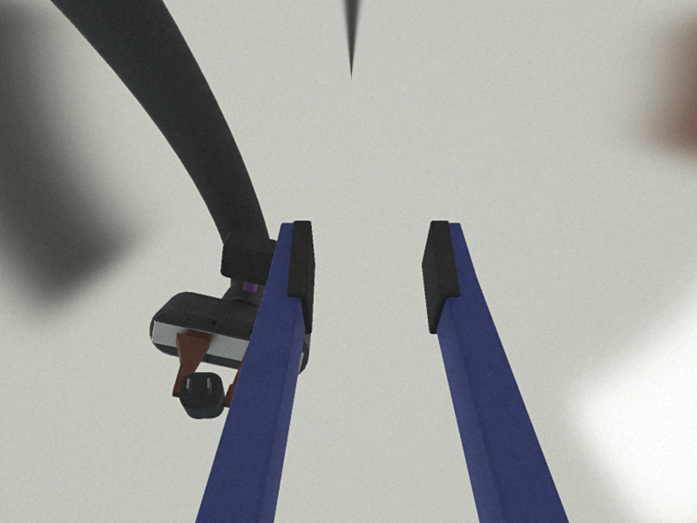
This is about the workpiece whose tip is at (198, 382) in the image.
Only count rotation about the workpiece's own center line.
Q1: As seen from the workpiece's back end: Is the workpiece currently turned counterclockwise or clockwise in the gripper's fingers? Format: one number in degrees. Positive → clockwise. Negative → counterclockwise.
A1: 13.0
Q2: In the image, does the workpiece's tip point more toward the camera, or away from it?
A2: toward
